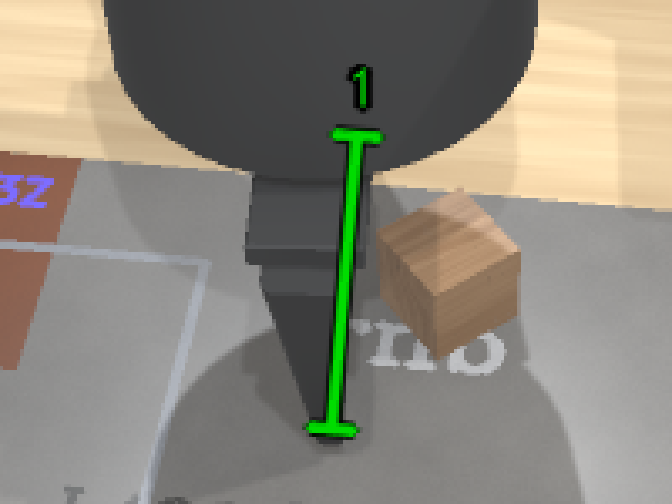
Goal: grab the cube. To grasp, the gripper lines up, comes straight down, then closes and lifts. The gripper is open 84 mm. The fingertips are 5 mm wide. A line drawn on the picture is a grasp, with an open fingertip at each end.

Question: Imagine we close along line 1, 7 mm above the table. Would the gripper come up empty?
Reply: Yes
